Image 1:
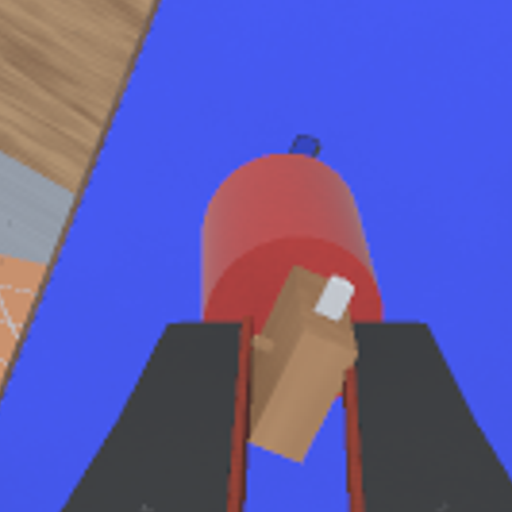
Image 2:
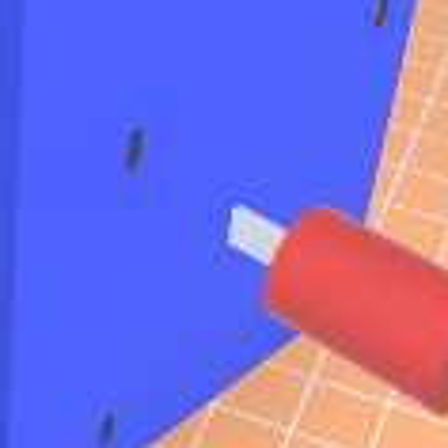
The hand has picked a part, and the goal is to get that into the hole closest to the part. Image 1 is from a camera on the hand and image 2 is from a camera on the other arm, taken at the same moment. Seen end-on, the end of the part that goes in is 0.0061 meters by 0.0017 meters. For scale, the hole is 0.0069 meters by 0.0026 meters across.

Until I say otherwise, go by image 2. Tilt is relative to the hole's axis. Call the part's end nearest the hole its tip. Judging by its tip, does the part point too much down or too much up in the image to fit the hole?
down
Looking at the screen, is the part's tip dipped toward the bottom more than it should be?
Yes
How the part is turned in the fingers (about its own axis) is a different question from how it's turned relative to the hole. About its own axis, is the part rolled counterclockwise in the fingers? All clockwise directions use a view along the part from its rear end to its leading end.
no
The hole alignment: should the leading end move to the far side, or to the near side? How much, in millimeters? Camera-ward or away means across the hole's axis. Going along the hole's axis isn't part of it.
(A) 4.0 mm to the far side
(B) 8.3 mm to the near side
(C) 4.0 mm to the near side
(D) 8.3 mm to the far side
A
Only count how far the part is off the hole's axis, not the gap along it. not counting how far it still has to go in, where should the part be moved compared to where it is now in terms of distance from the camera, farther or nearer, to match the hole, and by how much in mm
farther, 4.0 mm
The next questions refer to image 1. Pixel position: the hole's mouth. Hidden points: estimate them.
(298, 165)
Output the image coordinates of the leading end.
(276, 199)
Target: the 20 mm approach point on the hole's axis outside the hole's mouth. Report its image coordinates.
(299, 222)
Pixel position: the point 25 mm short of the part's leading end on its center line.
(287, 279)
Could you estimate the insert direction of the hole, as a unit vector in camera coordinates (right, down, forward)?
[-0.03, -0.41, 0.91]
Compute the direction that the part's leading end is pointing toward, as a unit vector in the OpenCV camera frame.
[-0.08, -0.38, 0.92]
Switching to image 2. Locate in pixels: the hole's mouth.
(134, 151)
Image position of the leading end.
(234, 223)
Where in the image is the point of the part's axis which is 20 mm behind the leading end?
(355, 292)
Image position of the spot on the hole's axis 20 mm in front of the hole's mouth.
(237, 217)
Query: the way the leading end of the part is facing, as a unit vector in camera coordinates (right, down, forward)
[-0.72, -0.42, 0.55]
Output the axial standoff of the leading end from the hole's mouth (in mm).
22.1
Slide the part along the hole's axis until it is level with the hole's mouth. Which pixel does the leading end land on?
(118, 149)
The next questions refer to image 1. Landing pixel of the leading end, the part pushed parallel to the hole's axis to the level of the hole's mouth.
(278, 137)
